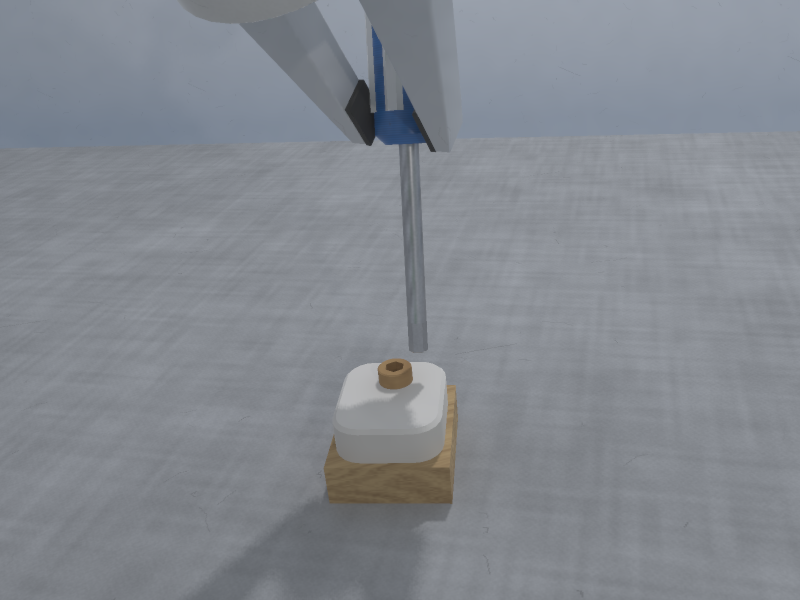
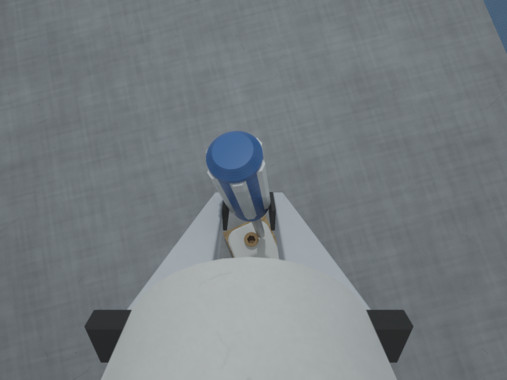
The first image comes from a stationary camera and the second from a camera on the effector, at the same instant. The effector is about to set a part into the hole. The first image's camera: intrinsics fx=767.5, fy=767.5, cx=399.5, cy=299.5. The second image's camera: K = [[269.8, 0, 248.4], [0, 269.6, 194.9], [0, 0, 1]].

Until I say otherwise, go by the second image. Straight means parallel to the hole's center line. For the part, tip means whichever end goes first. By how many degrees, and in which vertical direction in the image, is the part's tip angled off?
13.9° down

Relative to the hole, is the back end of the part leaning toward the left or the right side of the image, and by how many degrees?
Toward the left side, 5.3 degrees

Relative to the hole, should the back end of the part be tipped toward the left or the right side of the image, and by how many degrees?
Toward the right side, 5.3 degrees

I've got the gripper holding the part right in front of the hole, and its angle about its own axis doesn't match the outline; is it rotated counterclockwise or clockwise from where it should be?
It's rotated 23.5° clockwise from where it should be.

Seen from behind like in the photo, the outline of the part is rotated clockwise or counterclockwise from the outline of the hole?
clockwise

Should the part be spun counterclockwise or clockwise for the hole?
Counterclockwise

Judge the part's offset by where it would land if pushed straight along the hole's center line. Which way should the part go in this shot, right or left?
It should go left.

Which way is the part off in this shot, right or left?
It's off to the right.

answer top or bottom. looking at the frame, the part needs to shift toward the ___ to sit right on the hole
bottom
